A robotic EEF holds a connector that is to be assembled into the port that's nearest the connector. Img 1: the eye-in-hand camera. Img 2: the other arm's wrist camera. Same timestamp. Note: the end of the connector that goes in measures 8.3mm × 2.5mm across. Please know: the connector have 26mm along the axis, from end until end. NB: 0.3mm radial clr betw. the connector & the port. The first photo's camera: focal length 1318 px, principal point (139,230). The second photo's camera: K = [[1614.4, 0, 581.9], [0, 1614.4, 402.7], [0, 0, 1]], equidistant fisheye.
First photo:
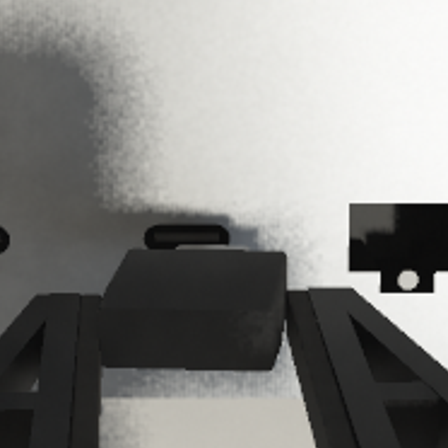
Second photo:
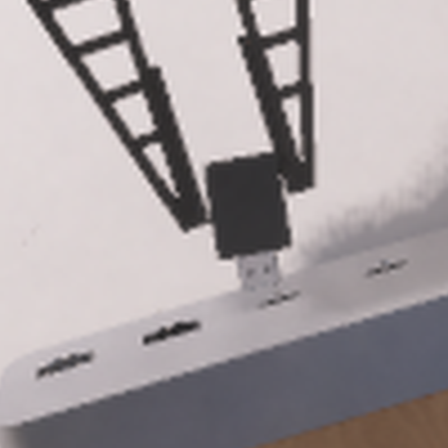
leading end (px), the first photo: (213,256)
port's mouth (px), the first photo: (186,238)
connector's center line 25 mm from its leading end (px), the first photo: (186,335)
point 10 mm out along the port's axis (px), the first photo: (186,263)
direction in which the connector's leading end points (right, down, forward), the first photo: [0.14, -0.24, 0.96]
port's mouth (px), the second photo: (279,300)
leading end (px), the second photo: (261,285)
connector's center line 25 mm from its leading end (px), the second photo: (240,164)
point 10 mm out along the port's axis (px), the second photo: (265,253)
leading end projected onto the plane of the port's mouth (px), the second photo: (266,302)
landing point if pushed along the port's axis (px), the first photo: (212,247)
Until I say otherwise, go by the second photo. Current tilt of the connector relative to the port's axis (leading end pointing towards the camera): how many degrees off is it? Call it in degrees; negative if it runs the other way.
+1
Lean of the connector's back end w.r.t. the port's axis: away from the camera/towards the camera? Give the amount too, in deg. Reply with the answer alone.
away, 1°
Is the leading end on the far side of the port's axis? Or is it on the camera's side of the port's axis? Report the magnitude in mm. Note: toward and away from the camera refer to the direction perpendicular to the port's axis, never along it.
far side, 1.0 mm
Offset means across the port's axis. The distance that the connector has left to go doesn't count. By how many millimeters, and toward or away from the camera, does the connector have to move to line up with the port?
1.0 mm toward the camera.
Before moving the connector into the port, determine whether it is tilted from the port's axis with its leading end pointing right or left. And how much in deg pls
left, 6°
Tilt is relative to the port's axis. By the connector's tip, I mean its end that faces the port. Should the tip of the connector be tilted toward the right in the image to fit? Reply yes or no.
yes
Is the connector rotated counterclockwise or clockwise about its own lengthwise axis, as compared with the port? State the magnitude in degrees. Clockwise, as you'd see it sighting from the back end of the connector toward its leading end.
counterclockwise, 1°
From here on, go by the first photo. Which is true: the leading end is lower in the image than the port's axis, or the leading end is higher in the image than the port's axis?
lower
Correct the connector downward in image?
No
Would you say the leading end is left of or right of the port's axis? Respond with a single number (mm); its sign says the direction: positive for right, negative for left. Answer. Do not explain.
+2.7
